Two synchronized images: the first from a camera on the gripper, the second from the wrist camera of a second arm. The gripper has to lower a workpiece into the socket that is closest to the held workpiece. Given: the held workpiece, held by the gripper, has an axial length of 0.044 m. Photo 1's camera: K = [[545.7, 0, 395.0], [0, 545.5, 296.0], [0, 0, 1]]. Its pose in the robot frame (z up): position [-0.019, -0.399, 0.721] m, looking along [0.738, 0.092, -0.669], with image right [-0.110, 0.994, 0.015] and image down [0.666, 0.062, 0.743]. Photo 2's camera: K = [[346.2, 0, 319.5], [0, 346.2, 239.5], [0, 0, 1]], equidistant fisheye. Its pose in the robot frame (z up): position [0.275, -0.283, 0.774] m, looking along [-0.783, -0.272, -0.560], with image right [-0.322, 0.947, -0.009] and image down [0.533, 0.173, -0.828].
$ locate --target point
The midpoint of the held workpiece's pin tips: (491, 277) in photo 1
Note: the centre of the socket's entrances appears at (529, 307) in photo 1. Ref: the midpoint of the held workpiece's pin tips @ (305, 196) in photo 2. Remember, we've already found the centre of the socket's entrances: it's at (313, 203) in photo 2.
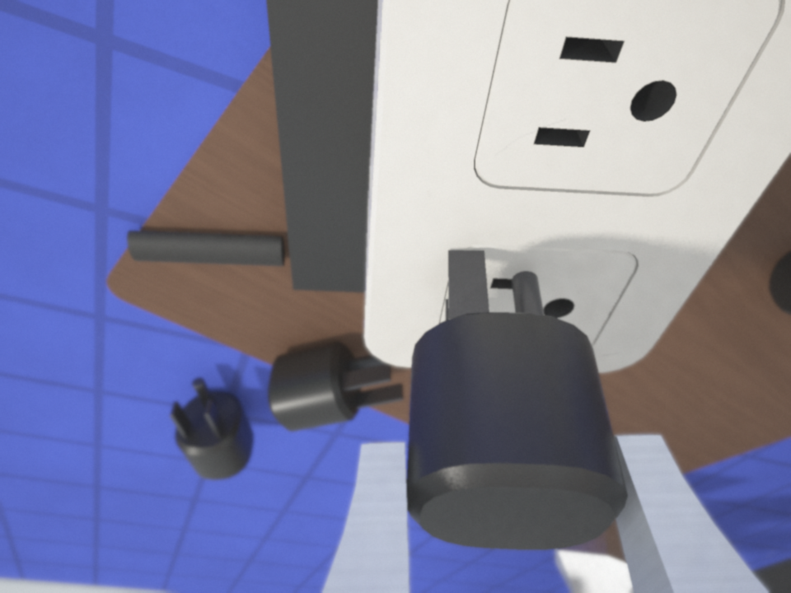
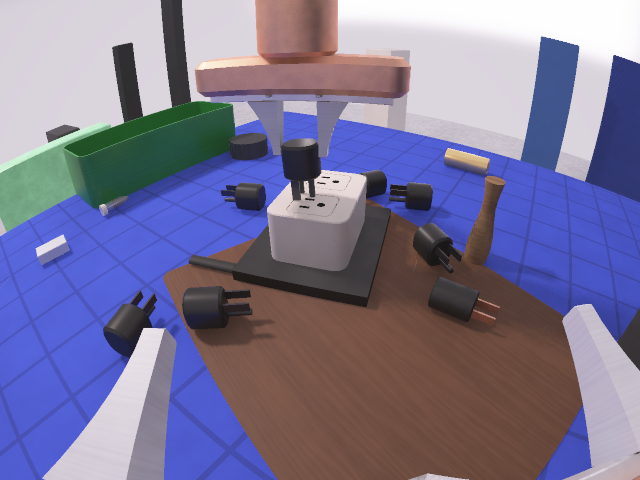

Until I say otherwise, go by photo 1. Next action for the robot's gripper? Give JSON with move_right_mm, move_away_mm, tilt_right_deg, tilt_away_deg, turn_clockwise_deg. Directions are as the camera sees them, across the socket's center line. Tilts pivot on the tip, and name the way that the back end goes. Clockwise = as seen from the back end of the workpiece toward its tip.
{"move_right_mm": 5.7, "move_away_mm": 11.5, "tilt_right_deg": 4, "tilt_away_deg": 2, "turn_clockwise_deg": 6}
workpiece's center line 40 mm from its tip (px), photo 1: (510, 490)
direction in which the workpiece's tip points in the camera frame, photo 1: [0.06, -0.74, 0.67]
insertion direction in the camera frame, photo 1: [-0.02, -0.74, 0.67]
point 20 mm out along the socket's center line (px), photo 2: (313, 179)
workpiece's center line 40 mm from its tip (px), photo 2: (300, 147)
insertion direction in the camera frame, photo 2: [0.01, 0.83, 0.56]
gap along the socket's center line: 0.8 mm
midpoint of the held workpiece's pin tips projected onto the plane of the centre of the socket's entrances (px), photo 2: (305, 197)
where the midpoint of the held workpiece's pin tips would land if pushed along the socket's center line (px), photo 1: (491, 274)
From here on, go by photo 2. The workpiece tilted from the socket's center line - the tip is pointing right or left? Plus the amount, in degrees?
right, 4°
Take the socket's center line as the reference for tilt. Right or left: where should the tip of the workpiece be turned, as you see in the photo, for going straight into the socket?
left
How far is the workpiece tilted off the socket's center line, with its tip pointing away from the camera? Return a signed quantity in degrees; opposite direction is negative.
-1
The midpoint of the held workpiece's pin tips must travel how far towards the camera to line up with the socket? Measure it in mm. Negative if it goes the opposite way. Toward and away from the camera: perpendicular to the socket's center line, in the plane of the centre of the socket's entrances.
11.2
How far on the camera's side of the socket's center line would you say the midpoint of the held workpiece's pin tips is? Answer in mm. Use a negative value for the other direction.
-11.2
